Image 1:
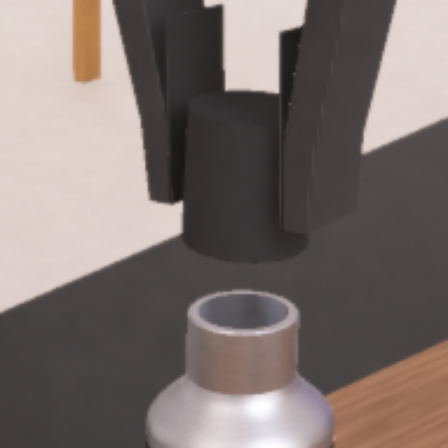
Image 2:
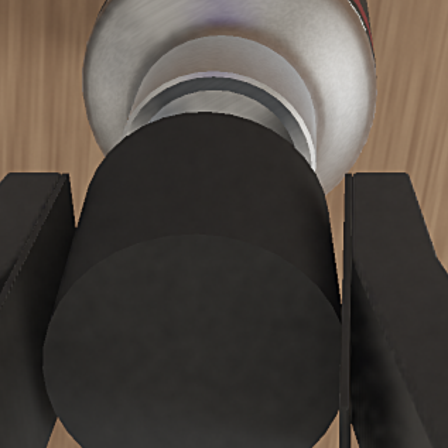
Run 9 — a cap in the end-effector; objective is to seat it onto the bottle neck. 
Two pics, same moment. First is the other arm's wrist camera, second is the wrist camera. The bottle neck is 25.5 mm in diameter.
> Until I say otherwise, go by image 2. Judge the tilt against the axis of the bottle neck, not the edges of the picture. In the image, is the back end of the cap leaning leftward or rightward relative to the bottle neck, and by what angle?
Rightward, 3°

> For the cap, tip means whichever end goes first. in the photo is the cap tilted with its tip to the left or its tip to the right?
left

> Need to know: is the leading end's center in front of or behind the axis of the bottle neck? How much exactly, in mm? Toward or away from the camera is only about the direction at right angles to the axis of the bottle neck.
0 mm

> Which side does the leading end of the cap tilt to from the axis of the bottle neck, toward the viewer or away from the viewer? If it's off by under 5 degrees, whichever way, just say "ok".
ok

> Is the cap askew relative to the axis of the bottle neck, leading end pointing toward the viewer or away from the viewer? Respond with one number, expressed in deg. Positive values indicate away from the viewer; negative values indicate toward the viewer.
1
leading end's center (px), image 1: (244, 239)
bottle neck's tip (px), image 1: (243, 310)
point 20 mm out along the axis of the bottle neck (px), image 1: (245, 228)
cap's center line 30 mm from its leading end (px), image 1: (253, 113)
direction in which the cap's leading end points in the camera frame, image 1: [-0.09, 0.96, 0.28]
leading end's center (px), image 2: (207, 226)
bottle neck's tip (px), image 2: (217, 166)
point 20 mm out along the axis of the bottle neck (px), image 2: (205, 236)
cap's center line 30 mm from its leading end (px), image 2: (197, 363)
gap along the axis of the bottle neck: 17 mm
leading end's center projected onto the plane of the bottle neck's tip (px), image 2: (217, 166)
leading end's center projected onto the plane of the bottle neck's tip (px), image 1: (243, 310)

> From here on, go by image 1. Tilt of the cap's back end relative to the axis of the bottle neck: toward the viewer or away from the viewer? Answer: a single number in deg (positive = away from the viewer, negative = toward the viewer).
-1

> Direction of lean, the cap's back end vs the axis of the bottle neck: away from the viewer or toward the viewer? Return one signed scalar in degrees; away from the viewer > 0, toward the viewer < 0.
-1

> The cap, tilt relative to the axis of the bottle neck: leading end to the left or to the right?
left
